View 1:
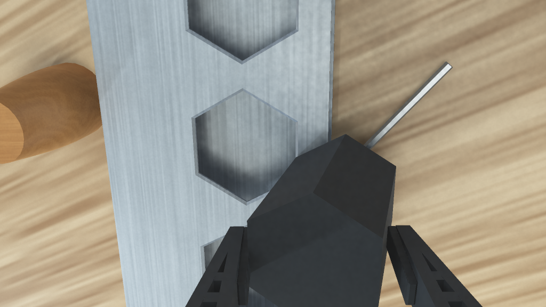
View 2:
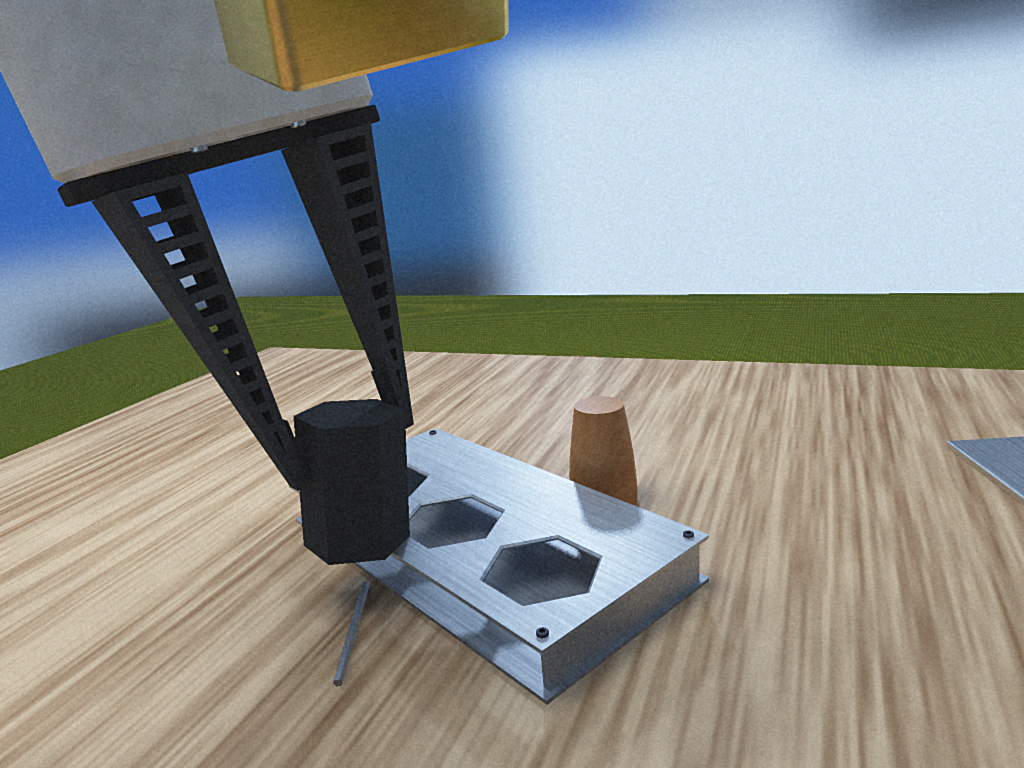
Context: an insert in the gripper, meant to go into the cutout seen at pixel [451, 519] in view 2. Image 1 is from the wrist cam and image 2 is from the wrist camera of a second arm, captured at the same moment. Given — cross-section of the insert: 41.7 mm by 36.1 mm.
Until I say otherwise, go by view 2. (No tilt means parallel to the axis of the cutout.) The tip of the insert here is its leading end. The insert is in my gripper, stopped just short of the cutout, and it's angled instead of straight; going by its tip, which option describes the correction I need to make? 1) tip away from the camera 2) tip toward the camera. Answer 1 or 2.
1
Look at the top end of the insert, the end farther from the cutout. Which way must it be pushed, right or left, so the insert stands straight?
Left
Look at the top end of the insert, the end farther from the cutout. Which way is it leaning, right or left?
Right
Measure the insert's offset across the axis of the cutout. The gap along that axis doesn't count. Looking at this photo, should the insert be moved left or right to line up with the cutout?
It should be moved right.
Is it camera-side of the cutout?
Yes.
